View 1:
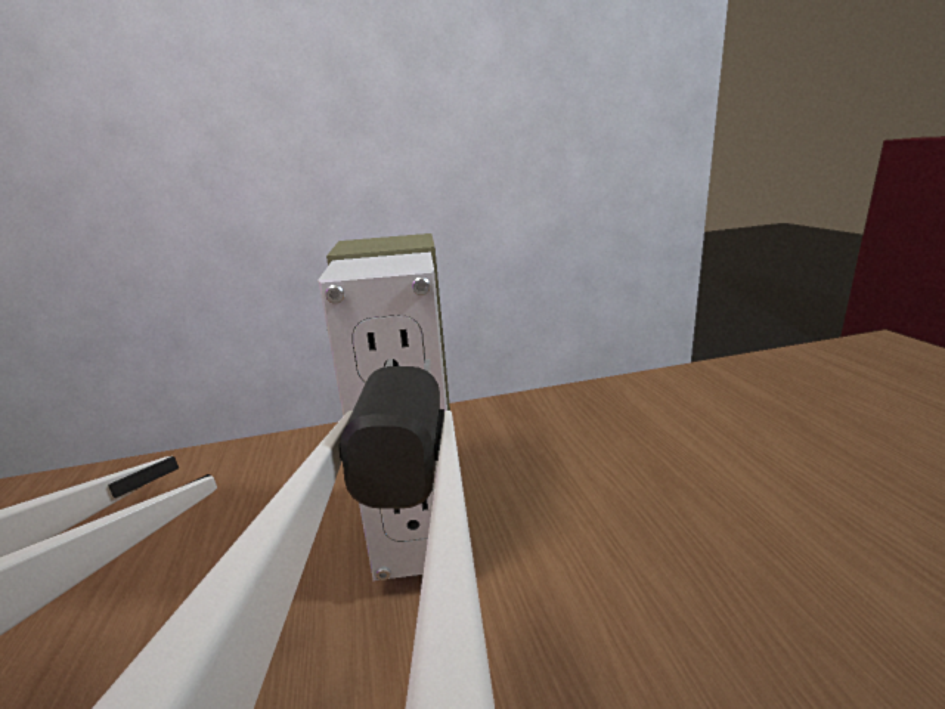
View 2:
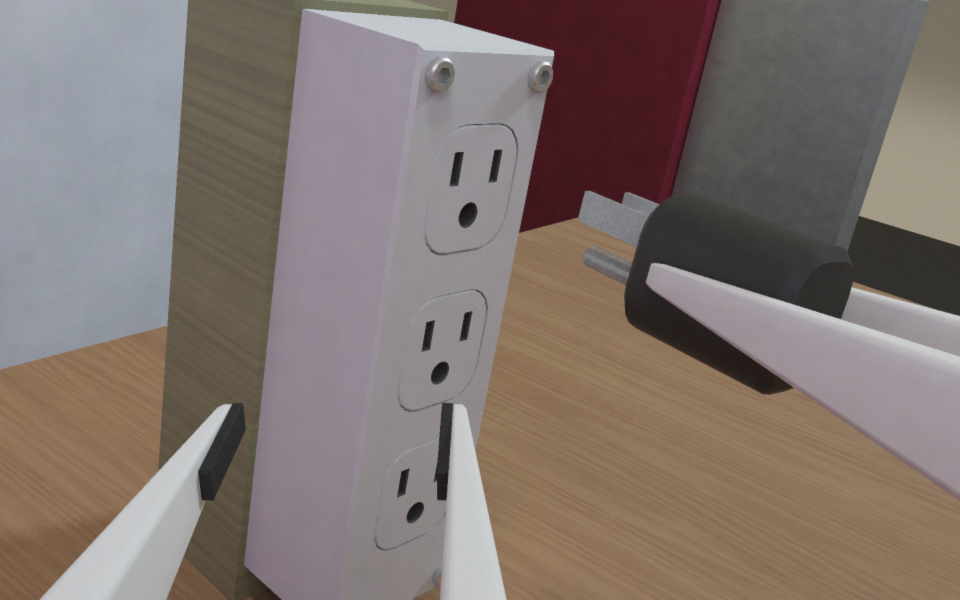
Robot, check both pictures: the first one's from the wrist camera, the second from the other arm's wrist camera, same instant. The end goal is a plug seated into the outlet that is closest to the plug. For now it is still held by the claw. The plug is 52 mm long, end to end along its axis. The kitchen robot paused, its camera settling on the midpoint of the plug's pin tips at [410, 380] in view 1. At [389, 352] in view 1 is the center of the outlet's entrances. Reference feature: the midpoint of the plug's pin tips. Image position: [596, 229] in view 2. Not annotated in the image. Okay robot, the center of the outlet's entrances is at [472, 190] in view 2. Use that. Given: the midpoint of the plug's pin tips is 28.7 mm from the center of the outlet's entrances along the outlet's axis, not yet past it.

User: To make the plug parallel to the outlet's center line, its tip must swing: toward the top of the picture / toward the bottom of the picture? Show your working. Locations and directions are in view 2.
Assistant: Tip at [596, 229]
20 mm back along its center line: [670, 262]
If it were straight, that would be at [676, 261]
The difference has a component of 3.0 px toward the bottom of the picture
At about 5.1 px/mm, that's 3.0 / 5.1 = 0.6 mm
Its back end leans asin(0.6 / 20) = 2° that way, so its tip points toward the top of the picture
Answer: down
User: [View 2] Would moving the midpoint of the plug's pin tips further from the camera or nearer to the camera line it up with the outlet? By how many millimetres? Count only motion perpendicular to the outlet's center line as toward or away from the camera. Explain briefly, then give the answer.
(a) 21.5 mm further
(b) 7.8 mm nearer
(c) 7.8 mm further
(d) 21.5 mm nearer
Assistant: View 2: tip at [596, 229], outlet at [472, 190]
View 1: tip at [410, 380], outlet at [389, 352]
Let g be the gap along the axis, d the offset away from view 2's camera, and s the offset downward in view 2
s ≈ -2.3 mm
In view 2 it looks 27.2 mm out along the axis: 0.78 g + 0.63 d = 27.2
In view 1 it looks 8.0 mm across the axis (right is positive): 0.99 d - 0.1 s = 8.0
Solving: g = 28.5 mm, d = 7.8 mm
Answer: b
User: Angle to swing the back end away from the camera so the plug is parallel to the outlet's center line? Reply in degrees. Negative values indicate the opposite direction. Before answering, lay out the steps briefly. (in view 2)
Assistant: If it were straight, the plug would be seen about 59° from end-on
It's seen about 52° from end-on
Its back end leans 59 - 52 = 7° nearer to the camera, so its tip points further from the camera
Answer: 7
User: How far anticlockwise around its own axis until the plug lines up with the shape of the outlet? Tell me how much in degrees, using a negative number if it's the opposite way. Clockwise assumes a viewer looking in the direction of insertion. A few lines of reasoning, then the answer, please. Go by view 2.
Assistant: Across its tip, its midline runs from [586, 265] to [606, 191]
Matched to the outlet, that would run from [588, 265] to [604, 191]
So it's rolled about 4° clockwise
Answer: 4
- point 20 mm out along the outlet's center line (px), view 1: [387, 372]
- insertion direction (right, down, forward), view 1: [-0.11, -0.37, 0.92]
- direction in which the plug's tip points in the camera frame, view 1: [0.00, -0.37, 0.93]
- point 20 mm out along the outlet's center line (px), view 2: [541, 218]
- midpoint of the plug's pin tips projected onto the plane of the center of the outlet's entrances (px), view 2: [496, 188]
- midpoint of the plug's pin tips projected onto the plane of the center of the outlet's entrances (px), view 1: [410, 350]
